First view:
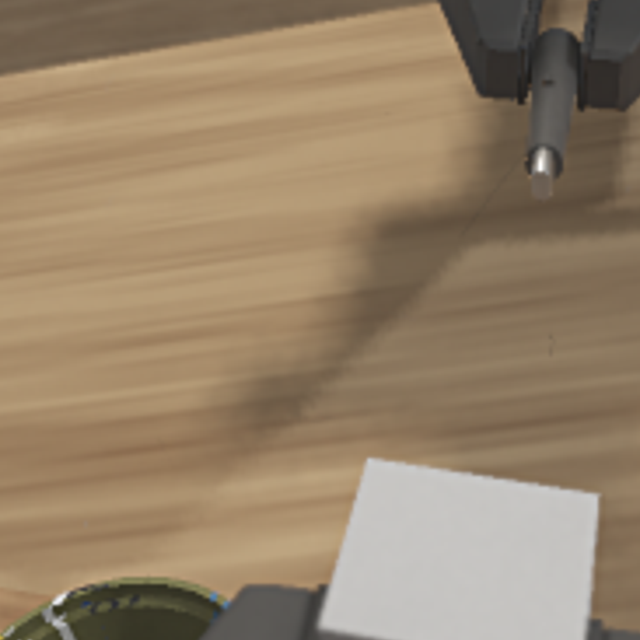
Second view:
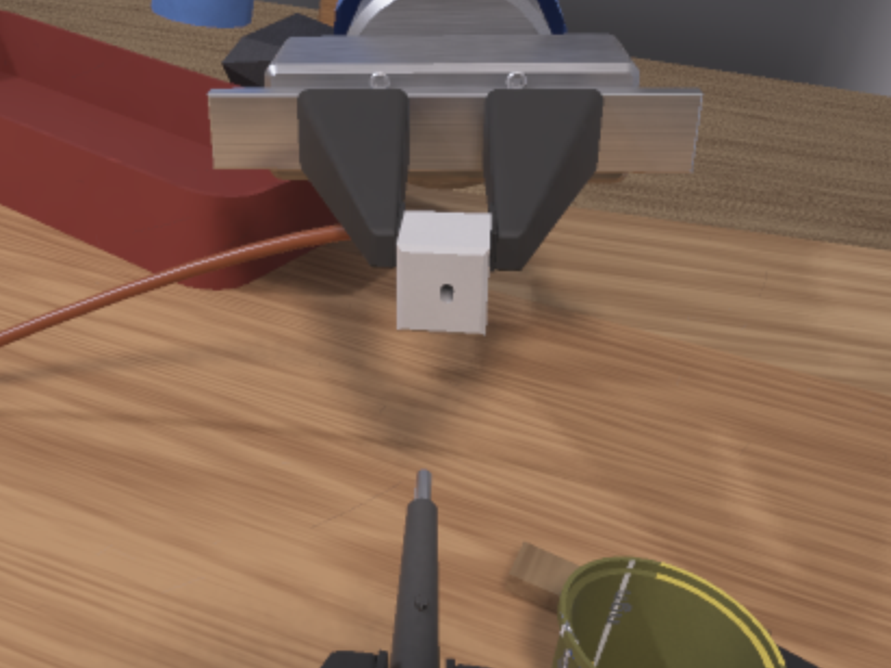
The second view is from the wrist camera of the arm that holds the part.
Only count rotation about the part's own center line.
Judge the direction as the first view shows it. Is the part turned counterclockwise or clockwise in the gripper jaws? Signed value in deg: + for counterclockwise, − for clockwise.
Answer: 9
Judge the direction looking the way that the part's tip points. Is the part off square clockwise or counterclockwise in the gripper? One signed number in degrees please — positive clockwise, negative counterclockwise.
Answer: 9
